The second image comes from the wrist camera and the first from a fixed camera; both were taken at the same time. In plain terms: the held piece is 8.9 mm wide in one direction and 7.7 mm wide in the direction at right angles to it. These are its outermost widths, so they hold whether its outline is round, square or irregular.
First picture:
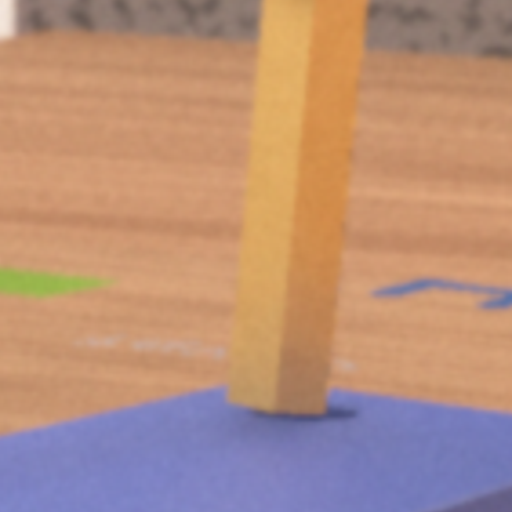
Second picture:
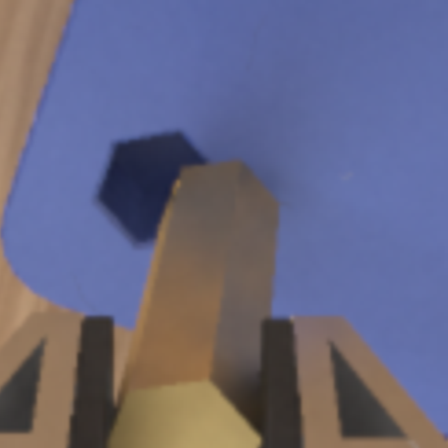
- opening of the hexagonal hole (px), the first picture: (305, 410)
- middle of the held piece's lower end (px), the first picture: (277, 403)
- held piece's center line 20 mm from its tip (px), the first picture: (301, 153)
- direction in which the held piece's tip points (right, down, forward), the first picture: [-0.14, 0.96, 0.24]
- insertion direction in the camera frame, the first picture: [-0.06, 0.96, 0.27]
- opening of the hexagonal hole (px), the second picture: (158, 190)
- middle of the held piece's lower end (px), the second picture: (220, 212)
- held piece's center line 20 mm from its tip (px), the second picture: (204, 307)
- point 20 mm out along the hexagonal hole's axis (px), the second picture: (143, 304)
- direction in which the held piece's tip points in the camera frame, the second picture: [0.07, -0.33, 0.94]
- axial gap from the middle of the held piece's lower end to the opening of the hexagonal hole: 1.2 mm
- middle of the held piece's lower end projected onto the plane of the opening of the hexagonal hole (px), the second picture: (220, 206)
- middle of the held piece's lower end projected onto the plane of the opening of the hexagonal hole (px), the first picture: (277, 418)

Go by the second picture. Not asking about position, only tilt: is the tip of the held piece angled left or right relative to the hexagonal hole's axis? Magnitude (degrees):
2° right

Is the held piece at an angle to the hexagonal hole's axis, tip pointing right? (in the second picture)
yes

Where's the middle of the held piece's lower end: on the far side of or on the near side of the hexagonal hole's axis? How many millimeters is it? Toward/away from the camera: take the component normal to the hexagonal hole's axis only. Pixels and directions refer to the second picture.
0.8 mm to the far side

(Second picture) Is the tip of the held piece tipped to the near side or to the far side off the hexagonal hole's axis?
far side

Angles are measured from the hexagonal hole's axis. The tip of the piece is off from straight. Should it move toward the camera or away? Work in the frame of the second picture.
toward

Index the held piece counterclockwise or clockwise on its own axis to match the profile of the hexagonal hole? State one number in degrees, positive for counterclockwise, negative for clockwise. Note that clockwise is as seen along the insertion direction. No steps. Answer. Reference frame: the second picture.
0

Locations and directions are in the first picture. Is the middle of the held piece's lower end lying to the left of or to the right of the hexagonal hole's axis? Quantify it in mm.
2.3 mm left

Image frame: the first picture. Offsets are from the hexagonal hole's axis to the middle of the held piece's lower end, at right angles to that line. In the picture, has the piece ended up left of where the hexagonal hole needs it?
Yes
